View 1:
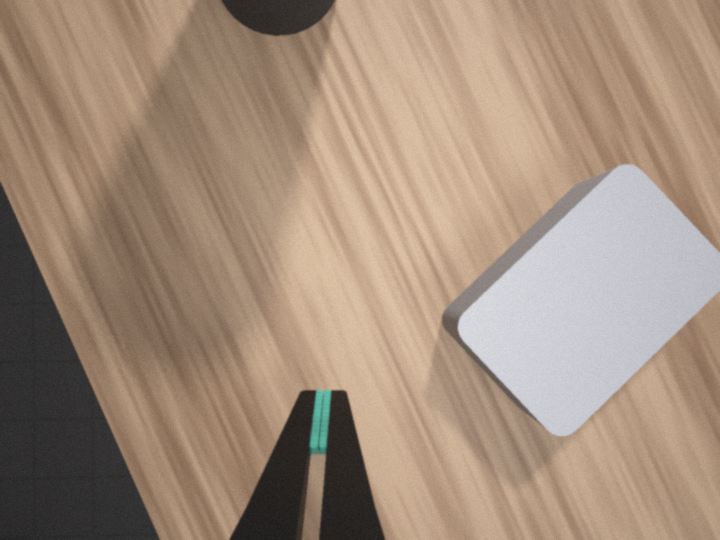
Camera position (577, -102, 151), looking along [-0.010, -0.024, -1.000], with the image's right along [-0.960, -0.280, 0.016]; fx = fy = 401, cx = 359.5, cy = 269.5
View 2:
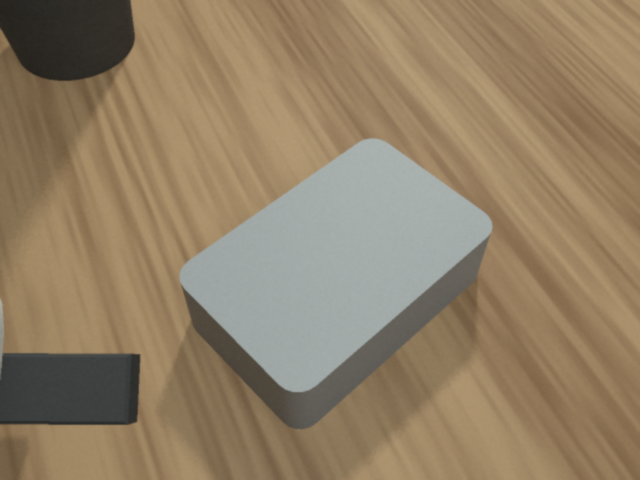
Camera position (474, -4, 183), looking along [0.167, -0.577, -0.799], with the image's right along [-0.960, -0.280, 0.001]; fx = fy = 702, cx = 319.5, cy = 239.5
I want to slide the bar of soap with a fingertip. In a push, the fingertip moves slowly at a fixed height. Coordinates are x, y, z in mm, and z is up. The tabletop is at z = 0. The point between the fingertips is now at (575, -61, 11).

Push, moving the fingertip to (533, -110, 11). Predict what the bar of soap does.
It slides, and turns clockwise by about 10° (seen from above).

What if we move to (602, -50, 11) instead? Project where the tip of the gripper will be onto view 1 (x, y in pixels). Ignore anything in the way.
(239, 402)
